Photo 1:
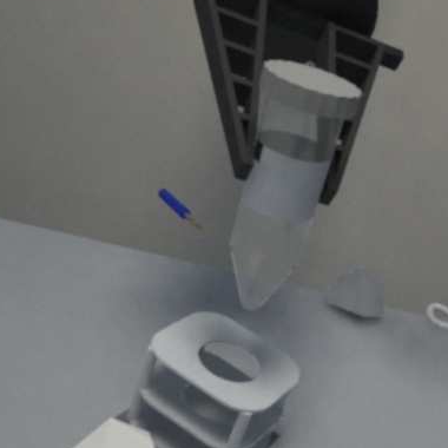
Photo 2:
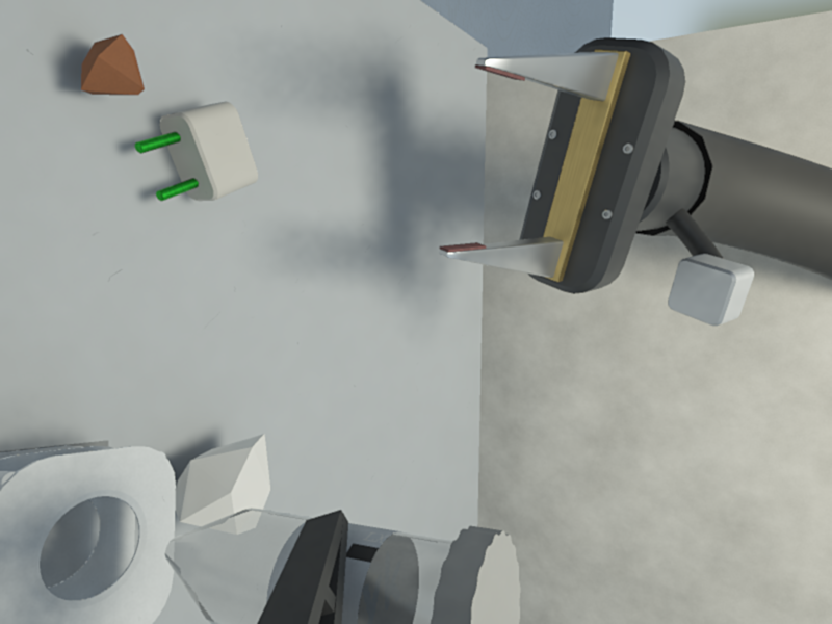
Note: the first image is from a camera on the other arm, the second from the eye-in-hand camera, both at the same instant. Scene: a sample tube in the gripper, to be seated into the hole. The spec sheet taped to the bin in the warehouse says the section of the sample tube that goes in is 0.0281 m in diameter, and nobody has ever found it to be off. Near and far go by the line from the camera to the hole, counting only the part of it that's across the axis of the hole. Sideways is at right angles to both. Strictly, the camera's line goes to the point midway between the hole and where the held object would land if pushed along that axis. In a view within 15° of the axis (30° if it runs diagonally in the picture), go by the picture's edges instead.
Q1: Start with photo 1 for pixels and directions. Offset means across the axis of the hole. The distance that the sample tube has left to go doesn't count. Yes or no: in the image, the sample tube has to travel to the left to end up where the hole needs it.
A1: No
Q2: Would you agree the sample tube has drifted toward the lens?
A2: Yes
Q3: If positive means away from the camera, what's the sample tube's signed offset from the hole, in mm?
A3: -4.9 mm
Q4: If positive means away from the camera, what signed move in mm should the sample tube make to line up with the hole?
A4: +4.9 mm
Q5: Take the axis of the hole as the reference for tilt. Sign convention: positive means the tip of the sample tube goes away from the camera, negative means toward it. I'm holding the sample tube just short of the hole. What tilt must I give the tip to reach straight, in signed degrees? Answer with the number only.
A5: -2
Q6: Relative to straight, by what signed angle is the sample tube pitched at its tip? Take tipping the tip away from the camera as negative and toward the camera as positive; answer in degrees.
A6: -2°
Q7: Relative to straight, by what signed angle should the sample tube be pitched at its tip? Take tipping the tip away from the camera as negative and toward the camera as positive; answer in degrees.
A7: +2°
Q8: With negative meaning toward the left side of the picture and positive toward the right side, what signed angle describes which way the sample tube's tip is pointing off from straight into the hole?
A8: +5°
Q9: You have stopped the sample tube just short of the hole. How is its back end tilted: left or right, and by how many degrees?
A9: Left, 5°
